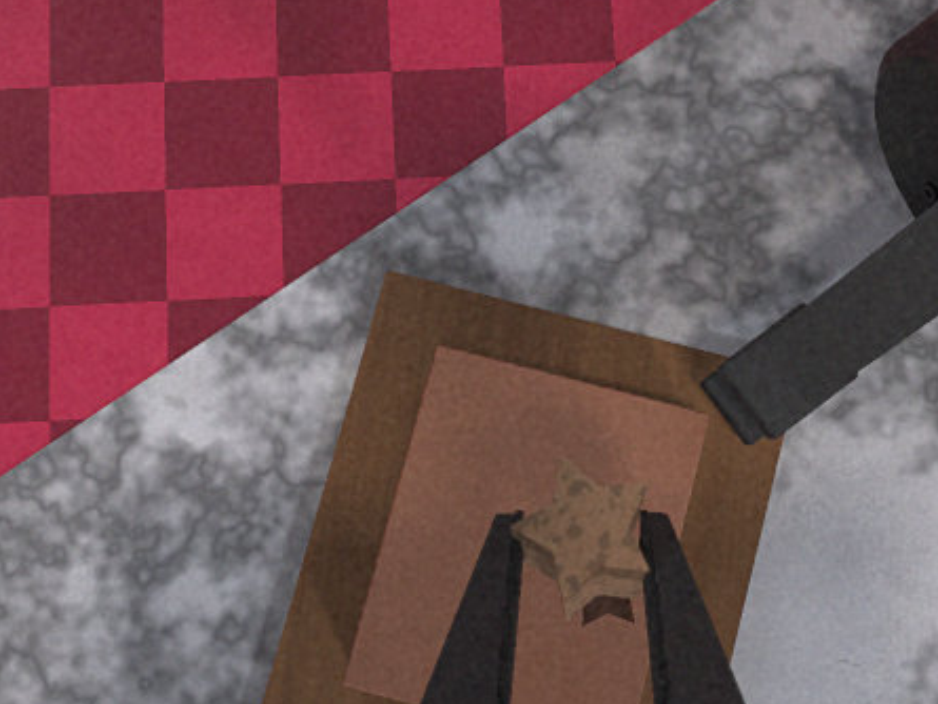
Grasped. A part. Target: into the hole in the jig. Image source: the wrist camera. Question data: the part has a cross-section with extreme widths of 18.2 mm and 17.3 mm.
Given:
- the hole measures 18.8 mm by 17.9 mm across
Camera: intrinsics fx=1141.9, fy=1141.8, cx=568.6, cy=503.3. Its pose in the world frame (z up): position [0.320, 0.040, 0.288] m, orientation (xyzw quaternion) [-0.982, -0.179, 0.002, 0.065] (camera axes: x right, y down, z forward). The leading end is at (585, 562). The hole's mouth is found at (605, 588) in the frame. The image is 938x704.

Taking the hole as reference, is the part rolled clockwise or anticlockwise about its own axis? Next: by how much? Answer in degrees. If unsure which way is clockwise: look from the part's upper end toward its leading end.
Anticlockwise, 14 deg
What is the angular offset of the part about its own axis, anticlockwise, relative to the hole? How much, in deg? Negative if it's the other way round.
14
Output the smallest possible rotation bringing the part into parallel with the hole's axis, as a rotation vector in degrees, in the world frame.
[2, 3, 0]
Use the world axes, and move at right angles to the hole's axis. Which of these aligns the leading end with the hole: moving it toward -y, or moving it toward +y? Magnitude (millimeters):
+y, 2.9 mm
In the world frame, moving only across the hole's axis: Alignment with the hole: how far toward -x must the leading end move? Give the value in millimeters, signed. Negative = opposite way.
-6.6
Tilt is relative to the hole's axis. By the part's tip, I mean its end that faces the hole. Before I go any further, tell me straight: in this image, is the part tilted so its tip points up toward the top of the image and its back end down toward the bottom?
No
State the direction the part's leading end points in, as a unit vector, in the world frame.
[0.05, -0.04, -1.00]
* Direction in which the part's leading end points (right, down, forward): [0.01, 0.19, 0.98]
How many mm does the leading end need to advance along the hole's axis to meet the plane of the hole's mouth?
Can't tell exactly when looking along the axis: roughly 74 to 100 mm. A side view would help.
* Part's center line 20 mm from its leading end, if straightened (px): (591, 550)
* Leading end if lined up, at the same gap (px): (633, 559)
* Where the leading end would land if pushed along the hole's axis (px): (573, 590)
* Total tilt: 4 deg
